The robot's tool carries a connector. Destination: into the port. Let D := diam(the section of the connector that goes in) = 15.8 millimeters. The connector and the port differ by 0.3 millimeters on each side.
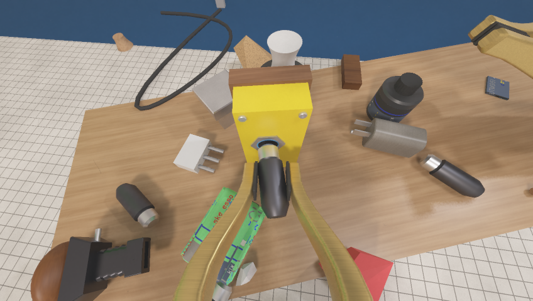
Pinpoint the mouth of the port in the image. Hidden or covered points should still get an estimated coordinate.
(267, 145)
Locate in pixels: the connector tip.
(267, 147)
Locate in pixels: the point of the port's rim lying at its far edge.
(268, 149)
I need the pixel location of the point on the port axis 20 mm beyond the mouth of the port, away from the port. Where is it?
(269, 168)
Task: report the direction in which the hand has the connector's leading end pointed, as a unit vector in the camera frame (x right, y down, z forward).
[-0.11, -0.89, 0.44]
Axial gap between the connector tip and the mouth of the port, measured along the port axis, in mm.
4.5 mm
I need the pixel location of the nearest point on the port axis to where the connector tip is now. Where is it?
(268, 149)
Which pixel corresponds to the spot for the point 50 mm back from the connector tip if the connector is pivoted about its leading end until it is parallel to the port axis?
(271, 213)
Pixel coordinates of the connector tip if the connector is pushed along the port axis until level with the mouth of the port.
(267, 142)
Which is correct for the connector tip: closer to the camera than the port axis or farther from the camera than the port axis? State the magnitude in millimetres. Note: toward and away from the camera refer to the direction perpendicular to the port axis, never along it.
Closer, 5.2 mm
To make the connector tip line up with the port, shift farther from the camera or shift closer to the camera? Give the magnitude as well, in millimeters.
Farther, 5.2 mm
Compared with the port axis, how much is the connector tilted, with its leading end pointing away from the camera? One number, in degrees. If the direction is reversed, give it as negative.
0
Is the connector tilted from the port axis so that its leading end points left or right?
Left
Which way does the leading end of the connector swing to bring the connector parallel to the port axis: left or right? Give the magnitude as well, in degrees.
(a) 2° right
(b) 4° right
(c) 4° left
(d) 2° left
b
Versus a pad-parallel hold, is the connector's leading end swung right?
No
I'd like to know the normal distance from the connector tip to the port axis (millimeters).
5.2 mm
